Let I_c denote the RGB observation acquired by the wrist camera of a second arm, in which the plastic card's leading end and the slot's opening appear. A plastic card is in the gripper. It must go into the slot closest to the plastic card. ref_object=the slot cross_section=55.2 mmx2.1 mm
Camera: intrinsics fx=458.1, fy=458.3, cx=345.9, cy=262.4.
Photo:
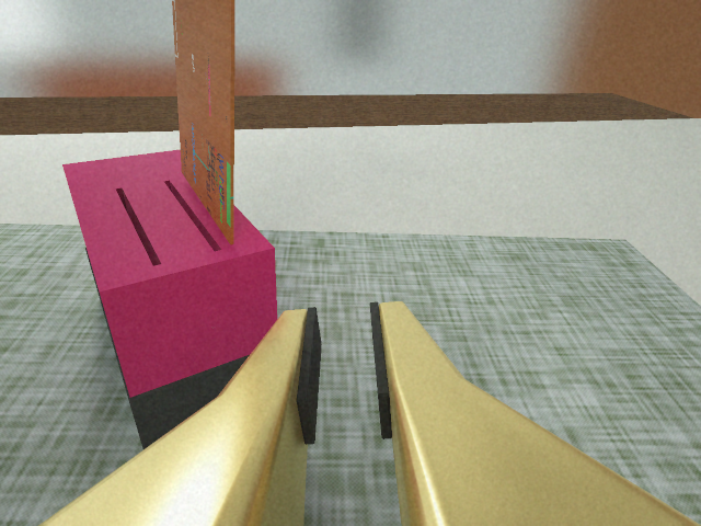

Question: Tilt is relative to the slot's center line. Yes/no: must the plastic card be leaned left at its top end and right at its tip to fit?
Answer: yes

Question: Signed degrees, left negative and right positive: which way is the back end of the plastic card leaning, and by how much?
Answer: +5°

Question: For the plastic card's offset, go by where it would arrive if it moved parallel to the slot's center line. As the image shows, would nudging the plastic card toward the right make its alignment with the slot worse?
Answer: Yes

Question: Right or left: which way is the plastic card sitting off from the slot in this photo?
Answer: right

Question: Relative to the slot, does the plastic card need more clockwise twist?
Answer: No.

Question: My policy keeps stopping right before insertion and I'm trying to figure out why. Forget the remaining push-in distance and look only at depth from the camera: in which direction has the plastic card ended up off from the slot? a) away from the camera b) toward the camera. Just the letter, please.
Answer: a

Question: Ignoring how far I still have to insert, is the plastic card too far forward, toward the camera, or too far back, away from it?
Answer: It's too far back.
